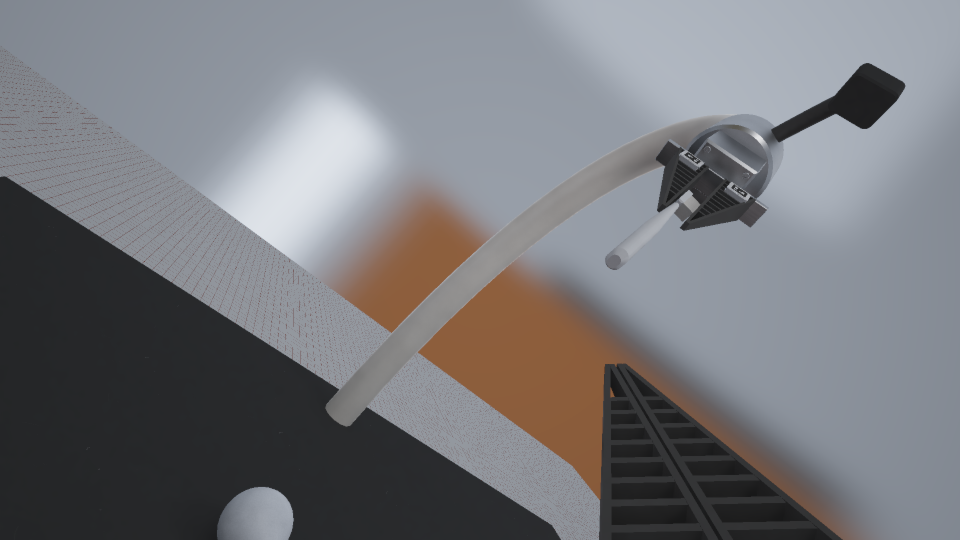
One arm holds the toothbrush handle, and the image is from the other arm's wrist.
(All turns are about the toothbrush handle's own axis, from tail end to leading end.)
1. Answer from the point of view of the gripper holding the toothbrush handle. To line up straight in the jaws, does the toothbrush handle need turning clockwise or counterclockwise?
clockwise

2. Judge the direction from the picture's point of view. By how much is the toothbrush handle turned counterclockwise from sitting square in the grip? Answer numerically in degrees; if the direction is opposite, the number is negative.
-11

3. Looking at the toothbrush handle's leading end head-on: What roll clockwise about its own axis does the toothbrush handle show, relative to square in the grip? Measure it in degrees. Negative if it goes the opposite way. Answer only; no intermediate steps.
+11
